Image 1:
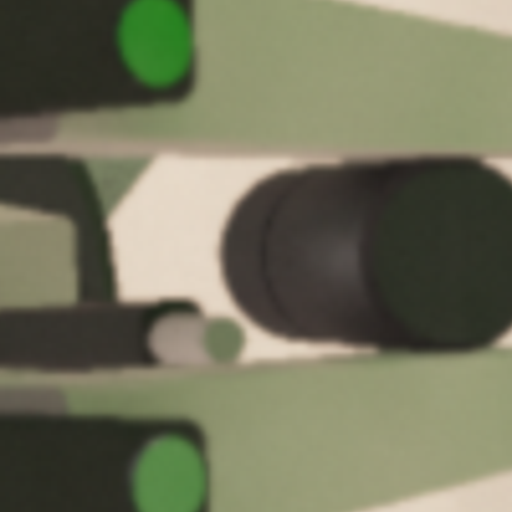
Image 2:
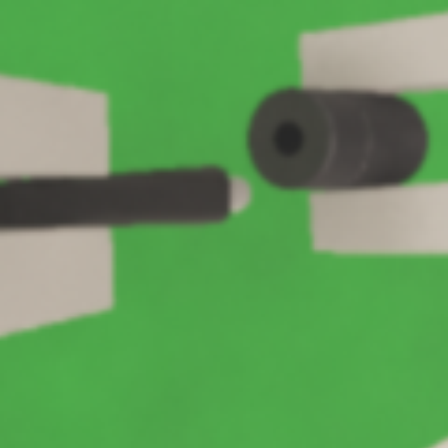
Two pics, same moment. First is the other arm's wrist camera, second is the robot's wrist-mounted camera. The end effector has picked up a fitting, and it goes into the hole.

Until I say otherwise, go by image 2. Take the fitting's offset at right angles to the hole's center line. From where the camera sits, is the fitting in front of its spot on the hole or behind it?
in front
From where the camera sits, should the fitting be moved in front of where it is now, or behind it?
behind
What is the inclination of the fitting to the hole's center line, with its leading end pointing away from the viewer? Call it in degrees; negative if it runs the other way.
+10
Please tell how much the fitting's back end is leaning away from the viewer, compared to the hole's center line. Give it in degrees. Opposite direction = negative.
-10
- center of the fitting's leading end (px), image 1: (225, 340)
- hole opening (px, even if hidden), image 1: (305, 254)
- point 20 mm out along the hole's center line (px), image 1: (200, 254)
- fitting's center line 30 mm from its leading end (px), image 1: (24, 338)
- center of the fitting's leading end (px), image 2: (235, 193)
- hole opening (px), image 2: (288, 138)
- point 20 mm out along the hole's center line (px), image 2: (186, 136)
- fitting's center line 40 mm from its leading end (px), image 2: (46, 203)
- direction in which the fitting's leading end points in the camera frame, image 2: [0.26, -0.02, 0.97]
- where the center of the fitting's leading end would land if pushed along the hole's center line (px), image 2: (298, 191)
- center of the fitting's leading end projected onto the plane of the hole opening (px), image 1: (293, 345)
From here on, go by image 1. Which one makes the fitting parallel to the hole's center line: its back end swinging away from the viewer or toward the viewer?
away
